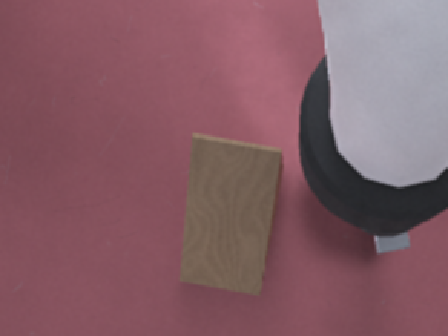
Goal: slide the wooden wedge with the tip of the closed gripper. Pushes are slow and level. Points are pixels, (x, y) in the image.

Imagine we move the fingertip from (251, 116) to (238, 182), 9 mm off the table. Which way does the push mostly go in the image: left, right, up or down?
down

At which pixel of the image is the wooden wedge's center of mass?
(233, 200)

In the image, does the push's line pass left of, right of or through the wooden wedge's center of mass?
Through it

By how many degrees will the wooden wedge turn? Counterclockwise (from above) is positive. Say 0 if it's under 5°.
0
